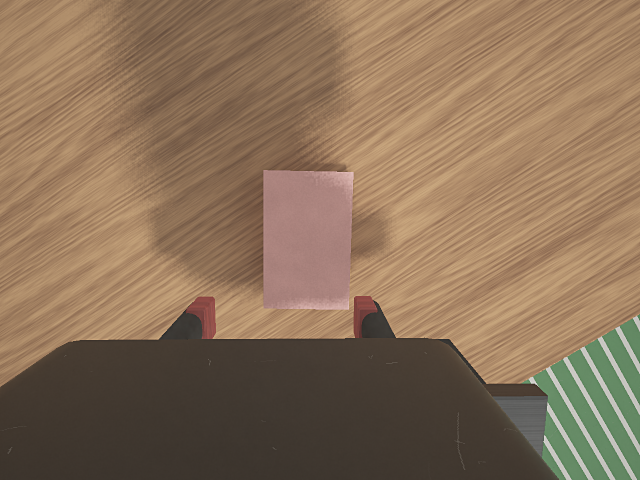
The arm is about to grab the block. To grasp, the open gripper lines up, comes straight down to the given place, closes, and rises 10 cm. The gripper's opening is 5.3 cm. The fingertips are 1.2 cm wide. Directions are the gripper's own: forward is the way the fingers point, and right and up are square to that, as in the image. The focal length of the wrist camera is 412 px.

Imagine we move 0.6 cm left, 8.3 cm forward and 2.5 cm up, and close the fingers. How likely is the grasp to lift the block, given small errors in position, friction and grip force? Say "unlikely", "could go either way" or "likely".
unlikely

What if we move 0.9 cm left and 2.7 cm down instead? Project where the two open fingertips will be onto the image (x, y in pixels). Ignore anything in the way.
(195, 380) and (330, 379)
